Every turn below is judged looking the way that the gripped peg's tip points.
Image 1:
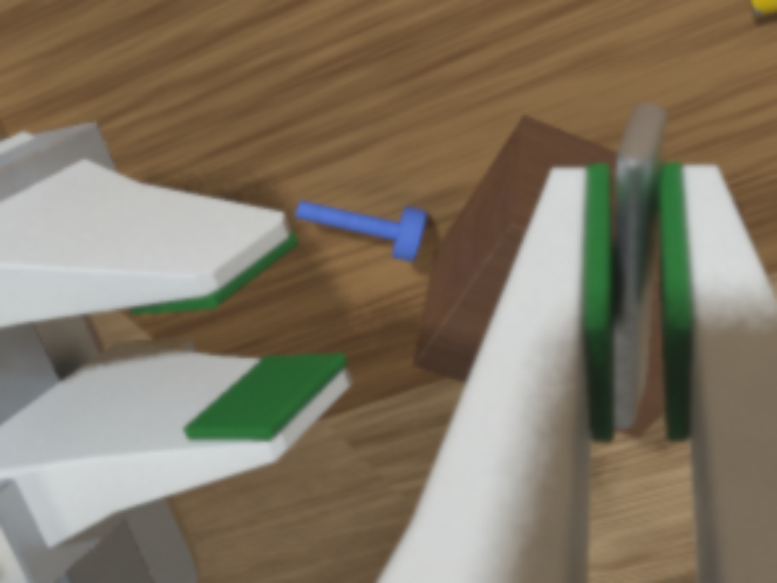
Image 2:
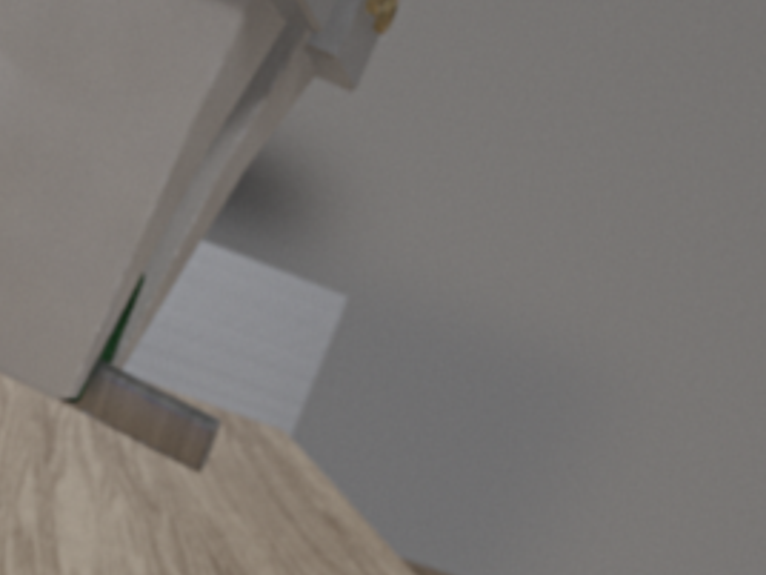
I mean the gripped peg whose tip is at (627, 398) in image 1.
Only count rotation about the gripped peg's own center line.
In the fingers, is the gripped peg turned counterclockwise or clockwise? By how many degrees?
Clockwise, 15°
